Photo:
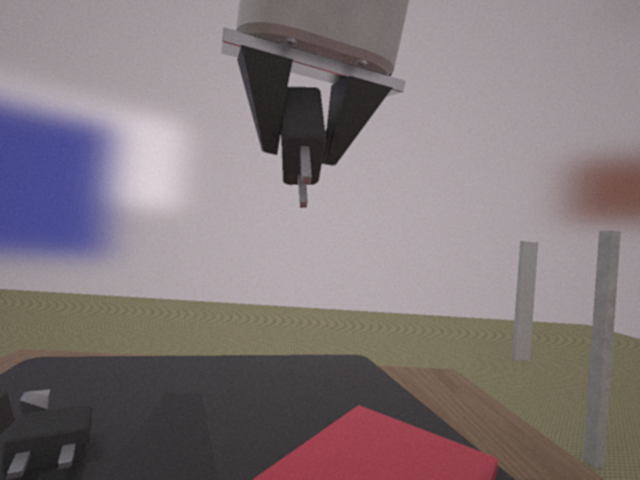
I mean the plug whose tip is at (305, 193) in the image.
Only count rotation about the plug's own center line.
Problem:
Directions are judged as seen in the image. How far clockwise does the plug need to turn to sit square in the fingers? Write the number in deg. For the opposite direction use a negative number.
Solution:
14
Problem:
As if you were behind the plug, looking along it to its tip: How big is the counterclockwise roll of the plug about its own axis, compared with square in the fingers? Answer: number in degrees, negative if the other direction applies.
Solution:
-14
